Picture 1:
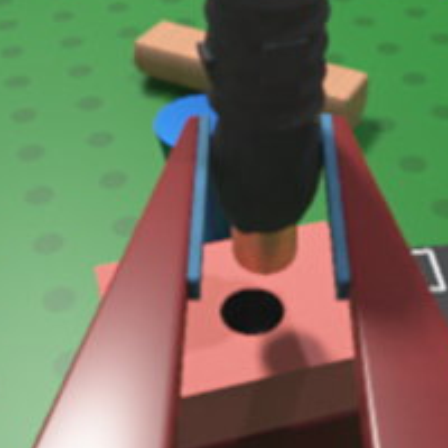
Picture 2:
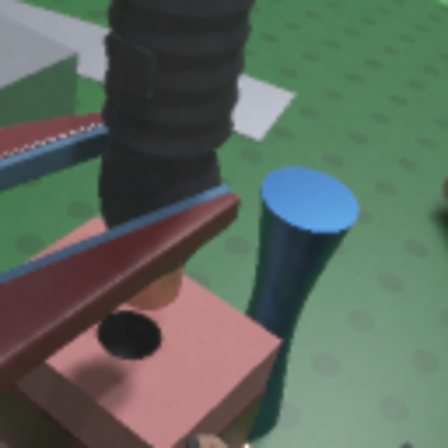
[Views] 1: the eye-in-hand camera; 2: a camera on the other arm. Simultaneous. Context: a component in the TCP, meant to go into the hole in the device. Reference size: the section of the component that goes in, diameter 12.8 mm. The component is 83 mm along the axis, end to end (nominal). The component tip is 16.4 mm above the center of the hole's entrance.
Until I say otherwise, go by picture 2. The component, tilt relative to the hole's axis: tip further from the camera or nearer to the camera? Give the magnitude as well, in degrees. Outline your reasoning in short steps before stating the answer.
If it were straight, the component would be seen about 46° from end-on
It's seen about 43° from end-on
Its top leans 46 - 43 = 3° nearer to the camera, so its tip points further from the camera
Answer: 3° further

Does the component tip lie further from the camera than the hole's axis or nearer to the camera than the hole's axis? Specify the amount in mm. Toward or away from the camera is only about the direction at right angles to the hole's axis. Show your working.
Picture 2: tip at (146,286), hole at (129,334)
Picture 1: tip at (264,252), hole at (252,310)
Let g be the gap along the axis, d the offset away from picture 2's camera, and s the offset to the right in picture 2
s ≈ 1.8 mm
In picture 2 it looks 9.4 mm out along the axis: 0.67 g + 0.74 d - 0.01 s = 9.4
In picture 1 it looks 2.7 mm across the axis (right is positive): -0.75 d + 0.67 s = 2.7
Solving: g = 16.3 mm, d = -2.0 mm
Answer: 2.0 mm nearer

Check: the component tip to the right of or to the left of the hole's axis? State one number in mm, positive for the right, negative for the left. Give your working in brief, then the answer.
Tip at (146,286), hole at (129,334)
Gap along the axis ≈ 16.4 mm
Pushed straight in, it lands at (136,343)
Its miss has a component of 8.8 px to the right
Scale that way ≈ 4.94 px/mm
Offset = 8.8 / 4.94 = 1.8 mm
Answer: 1.8
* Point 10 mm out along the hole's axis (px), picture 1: (251,275)
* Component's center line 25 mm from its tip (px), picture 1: (265,153)
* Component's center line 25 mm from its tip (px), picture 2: (159,181)
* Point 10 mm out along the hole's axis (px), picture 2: (134,300)
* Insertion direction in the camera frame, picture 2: [-0.07, 0.69, 0.72]
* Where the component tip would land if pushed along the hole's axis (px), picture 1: (265,310)
